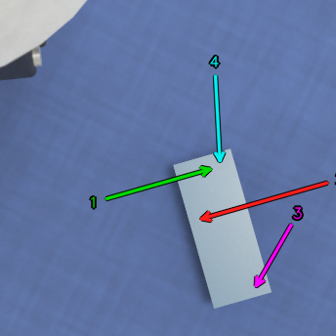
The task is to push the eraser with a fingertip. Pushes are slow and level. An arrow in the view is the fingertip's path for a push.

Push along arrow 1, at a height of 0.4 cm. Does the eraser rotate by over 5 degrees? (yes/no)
yes
